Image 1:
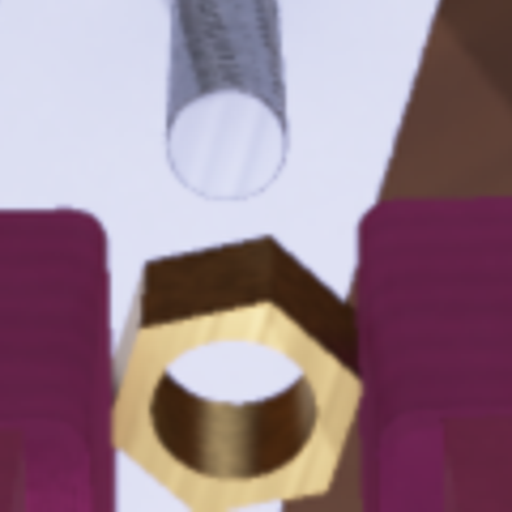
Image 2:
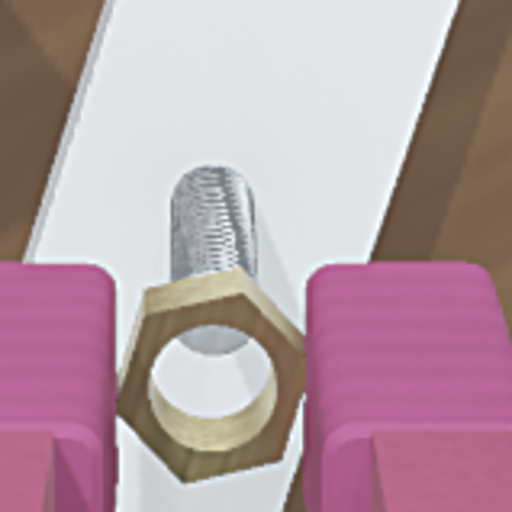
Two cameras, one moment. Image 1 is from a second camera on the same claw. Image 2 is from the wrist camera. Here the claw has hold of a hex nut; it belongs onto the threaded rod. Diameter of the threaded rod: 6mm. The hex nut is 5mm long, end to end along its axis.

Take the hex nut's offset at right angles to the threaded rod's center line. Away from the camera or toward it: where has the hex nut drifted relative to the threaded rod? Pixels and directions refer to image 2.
Toward it
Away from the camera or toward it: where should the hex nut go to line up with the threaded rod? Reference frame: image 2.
Away from it
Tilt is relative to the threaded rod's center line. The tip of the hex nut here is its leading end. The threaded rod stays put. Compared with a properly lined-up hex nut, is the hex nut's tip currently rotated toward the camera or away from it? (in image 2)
The tip is rotated 8.7° away from the camera.
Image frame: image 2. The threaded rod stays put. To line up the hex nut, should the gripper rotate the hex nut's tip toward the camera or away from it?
Rotate the tip 8.7° toward the camera.
